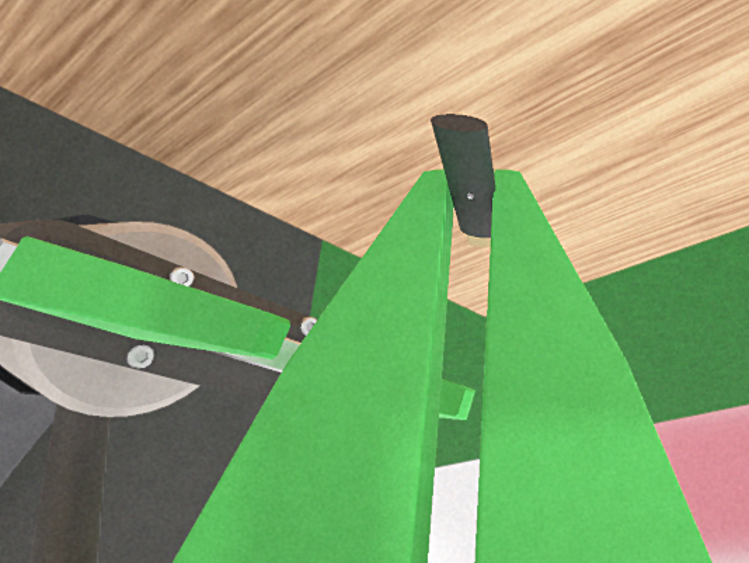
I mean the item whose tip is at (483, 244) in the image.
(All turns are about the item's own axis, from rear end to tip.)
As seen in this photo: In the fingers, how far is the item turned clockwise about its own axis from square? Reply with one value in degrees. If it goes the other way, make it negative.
8
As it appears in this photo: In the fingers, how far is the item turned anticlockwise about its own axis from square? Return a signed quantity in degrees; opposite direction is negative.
-8
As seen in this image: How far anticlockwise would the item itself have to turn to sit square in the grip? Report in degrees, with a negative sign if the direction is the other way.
8
